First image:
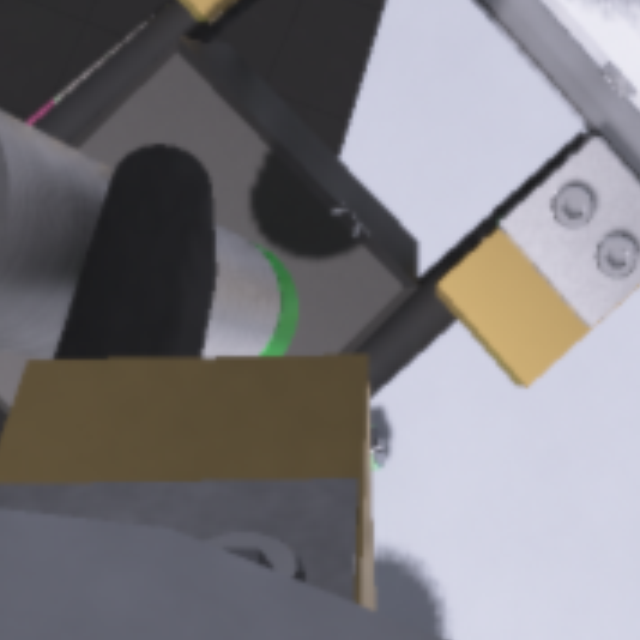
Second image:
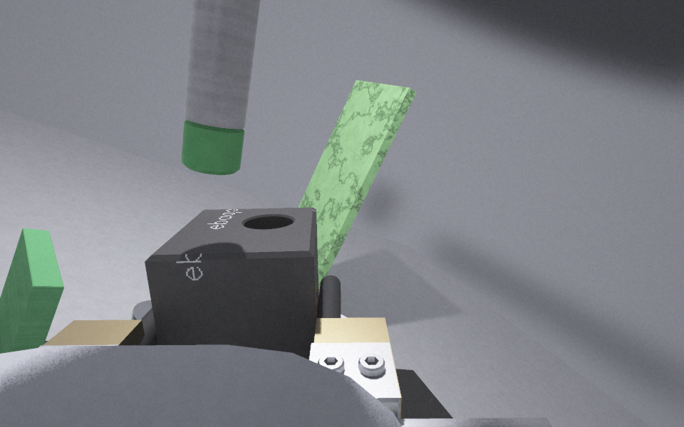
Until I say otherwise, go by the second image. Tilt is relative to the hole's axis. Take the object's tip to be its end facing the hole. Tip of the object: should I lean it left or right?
Right.
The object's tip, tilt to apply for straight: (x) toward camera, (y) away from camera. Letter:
x
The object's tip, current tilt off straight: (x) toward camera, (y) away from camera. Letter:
y
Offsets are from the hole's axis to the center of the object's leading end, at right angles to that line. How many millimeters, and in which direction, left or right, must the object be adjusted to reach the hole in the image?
14.5 mm, right
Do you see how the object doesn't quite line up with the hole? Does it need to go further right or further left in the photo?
It needs to go further right.
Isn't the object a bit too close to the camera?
Yes
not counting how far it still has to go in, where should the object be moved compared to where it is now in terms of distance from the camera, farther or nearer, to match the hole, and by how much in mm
farther, 10.0 mm
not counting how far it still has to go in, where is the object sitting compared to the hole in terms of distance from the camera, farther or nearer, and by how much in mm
nearer, 10.0 mm
